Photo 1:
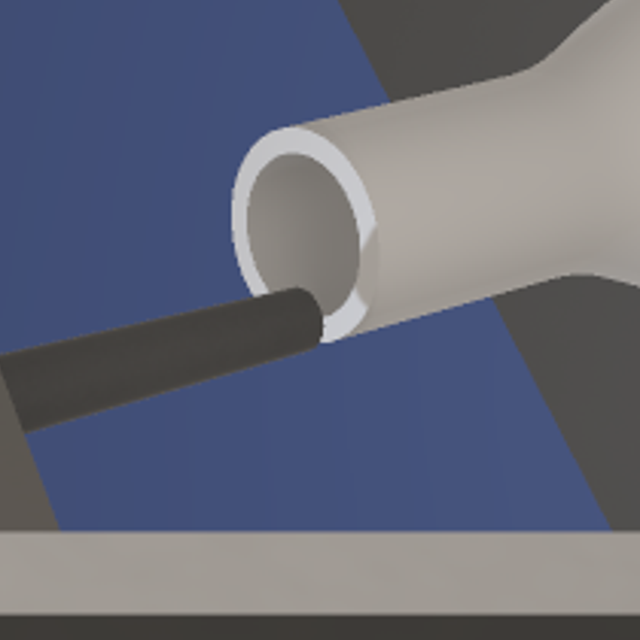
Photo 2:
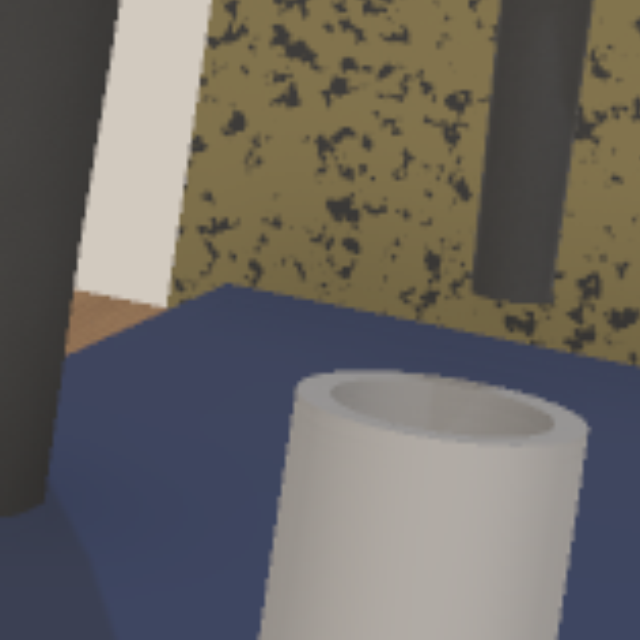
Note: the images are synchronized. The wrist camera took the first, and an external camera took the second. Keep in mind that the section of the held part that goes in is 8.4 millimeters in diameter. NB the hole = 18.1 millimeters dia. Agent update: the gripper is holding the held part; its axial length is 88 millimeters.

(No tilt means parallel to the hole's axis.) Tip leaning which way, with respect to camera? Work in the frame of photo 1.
Away from the camera.
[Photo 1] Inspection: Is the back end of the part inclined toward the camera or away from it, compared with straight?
The back end is inclined 2° toward the camera.
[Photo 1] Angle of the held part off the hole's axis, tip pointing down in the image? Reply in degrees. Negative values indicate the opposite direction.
1
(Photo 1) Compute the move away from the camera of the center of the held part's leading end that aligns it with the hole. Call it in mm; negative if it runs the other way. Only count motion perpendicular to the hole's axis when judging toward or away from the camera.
6.9
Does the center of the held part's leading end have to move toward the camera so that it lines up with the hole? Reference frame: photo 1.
No
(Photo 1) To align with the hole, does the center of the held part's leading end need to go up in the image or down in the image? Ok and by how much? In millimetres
Up, 8.3 mm
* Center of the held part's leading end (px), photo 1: (300, 319)
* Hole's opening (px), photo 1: (300, 236)
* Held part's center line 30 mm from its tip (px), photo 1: (45, 385)
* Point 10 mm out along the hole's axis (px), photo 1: (222, 257)
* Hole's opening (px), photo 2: (442, 407)
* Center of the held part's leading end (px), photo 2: (510, 295)
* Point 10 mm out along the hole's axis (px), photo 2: (461, 284)
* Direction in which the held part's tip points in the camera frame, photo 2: [-0.12, 0.99, 0.04]
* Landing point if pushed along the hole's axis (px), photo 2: (496, 389)
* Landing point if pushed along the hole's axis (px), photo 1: (362, 302)
